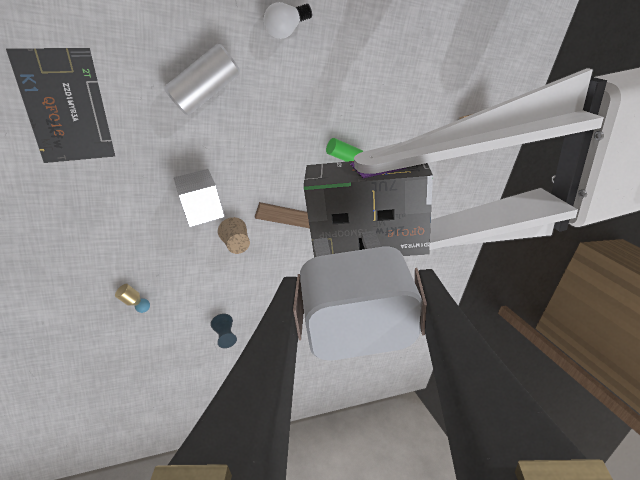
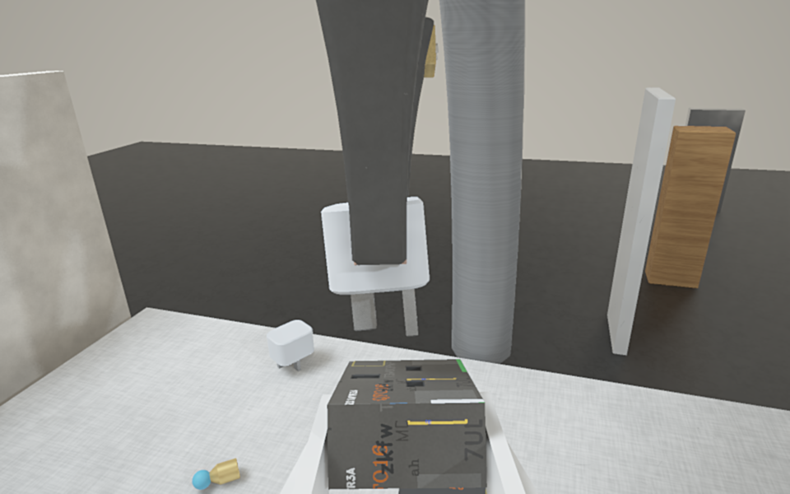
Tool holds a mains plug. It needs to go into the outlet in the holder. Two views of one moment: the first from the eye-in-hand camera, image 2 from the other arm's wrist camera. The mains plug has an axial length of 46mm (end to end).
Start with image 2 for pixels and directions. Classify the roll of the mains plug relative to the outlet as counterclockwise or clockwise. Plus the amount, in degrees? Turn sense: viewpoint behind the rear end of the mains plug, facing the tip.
clockwise, 1°
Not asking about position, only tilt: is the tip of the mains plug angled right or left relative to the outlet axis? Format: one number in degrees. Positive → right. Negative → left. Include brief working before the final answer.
Tip at [386, 327]
20 mm back along its center line: [381, 273]
If it were straight, that would be at [385, 272]
The difference has a component of 4.0 px left
At about 2.73 px/mm, that's 4.0 / 2.73 = 1.5 mm
Its rear end leans asin(1.5 / 20) = 4° that way, so its tip points right
Answer: 4
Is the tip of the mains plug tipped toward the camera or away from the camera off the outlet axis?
away
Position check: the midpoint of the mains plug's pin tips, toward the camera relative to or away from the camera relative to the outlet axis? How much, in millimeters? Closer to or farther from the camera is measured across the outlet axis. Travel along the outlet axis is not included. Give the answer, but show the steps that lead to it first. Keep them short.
Image 2: tip at [386, 327], outlet at [387, 375]
Image 1: tip at [345, 253], outlet at [363, 233]
Let g be the gap along the axis, d the offset away from image 2's camera, and s the offset to the right in image 2
s ≈ 0.0 mm
In image 2 it looks 17.4 mm out along the axis: 0.97 g + 0.23 d = 17.4
In image 1 it looks -9.4 mm across the axis (right is positive): -1.0 d - 0.01 s = -9.4
Solving: g = 15.7 mm, d = 9.4 mm
Answer: away, 9.4 mm
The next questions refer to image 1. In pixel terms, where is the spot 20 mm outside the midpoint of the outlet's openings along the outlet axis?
[366, 257]
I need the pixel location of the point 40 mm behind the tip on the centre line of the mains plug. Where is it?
[362, 317]
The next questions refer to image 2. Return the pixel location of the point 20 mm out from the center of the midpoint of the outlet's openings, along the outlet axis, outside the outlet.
[386, 318]
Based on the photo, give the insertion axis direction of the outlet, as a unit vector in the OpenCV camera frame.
[0.02, 1.00, -0.02]
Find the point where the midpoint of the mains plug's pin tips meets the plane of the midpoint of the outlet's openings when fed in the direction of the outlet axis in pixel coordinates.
[387, 369]
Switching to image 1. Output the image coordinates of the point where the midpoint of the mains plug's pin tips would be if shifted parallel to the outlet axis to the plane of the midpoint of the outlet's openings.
[345, 235]
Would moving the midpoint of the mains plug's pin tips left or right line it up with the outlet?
right
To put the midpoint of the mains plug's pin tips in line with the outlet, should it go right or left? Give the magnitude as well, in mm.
right, 9.4 mm
